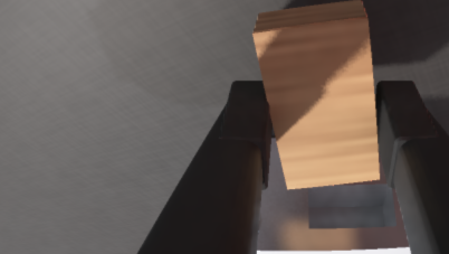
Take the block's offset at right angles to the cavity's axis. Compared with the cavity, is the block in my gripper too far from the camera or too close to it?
It's too close to the camera.
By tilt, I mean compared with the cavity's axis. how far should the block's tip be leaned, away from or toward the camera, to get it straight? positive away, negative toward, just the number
+17°
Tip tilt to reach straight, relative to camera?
17° away from the camera.
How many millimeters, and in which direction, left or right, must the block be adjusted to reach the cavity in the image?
6.5 mm, right
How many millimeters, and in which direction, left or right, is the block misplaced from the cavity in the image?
6.5 mm, left
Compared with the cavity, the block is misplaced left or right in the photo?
Left
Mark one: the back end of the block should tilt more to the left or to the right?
right
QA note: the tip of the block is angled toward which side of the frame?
Right
